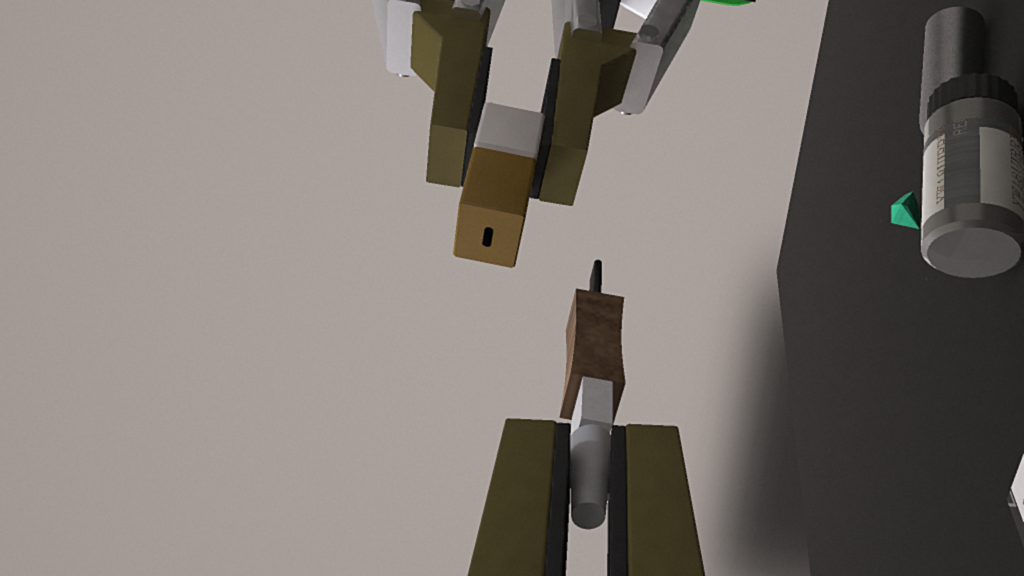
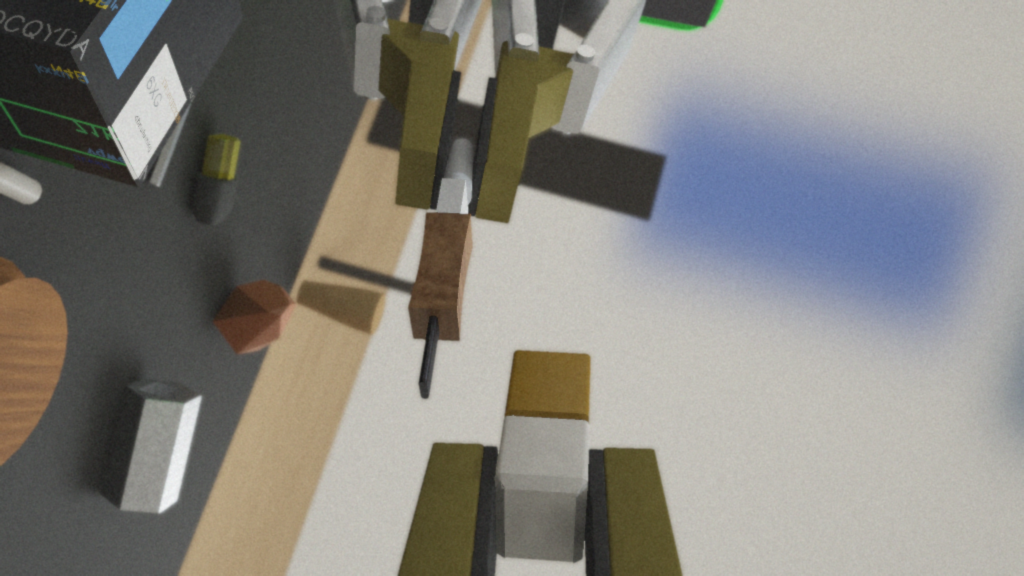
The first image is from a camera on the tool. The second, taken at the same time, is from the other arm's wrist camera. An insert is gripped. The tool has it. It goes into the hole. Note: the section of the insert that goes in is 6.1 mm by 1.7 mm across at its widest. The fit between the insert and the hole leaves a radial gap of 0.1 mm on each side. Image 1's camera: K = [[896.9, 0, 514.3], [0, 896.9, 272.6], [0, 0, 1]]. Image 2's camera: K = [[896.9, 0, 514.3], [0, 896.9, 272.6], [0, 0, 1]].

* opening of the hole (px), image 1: [487, 237]
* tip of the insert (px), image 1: [595, 271]
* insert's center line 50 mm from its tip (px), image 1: [590, 445]
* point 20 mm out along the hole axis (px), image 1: [470, 316]
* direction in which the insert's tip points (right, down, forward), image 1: [0.09, -0.56, 0.82]
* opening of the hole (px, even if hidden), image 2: [551, 390]
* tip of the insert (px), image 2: [423, 390]
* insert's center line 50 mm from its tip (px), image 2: [455, 193]
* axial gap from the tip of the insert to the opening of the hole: 1 mm
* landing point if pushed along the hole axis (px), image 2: [422, 394]
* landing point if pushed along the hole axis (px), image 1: [596, 267]
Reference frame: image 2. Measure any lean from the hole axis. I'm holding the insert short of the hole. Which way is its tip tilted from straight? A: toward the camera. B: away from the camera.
B
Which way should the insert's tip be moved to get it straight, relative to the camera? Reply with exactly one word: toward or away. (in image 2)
toward
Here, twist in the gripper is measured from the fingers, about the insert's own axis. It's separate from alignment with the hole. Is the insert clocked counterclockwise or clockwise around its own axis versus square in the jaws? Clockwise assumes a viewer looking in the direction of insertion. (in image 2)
clockwise
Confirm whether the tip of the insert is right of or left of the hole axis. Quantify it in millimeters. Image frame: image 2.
left, 22 mm
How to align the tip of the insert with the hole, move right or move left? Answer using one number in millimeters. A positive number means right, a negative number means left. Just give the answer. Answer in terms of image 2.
22
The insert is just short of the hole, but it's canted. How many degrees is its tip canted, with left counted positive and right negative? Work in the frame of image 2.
-3°
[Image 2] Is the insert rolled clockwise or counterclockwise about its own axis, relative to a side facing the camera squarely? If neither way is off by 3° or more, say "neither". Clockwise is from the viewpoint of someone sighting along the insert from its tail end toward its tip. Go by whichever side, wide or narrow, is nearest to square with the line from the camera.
clockwise
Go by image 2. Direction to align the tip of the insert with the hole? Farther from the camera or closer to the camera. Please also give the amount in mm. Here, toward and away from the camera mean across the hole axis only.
closer, 6 mm
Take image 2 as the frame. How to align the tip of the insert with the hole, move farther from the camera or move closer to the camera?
closer
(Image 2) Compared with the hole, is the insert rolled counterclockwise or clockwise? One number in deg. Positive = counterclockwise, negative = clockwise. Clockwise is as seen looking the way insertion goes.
1
